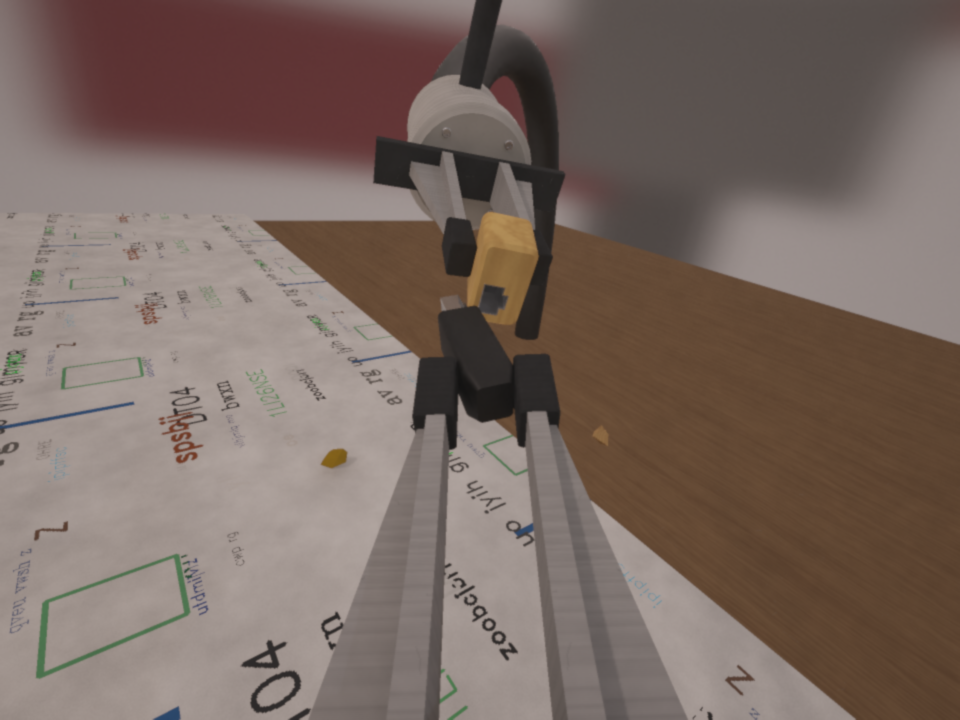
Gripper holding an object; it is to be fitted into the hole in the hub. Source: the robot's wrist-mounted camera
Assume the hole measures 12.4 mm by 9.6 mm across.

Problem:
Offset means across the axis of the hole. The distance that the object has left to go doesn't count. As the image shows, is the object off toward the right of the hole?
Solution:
No
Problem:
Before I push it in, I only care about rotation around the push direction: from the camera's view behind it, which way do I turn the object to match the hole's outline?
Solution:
Clockwise
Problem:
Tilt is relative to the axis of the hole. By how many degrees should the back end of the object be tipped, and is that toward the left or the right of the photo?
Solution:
15°, toward the left.
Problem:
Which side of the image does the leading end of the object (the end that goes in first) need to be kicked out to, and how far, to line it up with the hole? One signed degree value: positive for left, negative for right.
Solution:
-15°
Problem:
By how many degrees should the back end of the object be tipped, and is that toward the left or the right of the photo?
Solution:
15°, toward the left.
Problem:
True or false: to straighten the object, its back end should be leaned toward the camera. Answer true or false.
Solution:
false
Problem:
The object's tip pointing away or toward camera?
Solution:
away
